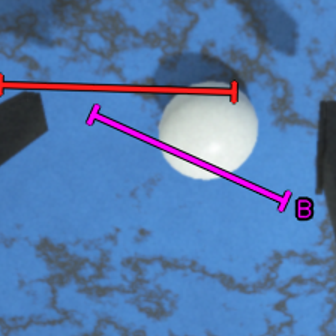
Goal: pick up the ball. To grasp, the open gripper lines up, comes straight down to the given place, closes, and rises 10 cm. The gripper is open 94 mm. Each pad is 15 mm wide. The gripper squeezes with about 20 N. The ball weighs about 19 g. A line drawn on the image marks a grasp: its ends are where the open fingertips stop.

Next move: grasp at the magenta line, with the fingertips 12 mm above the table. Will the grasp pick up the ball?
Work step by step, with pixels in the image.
Open fingertips: [93, 114] and [284, 201]
Way in: clear.
The fingers overlap it by 19 mm from their tips.
They only catch its edge, so the first finger pushes it aside.
Answer: No.
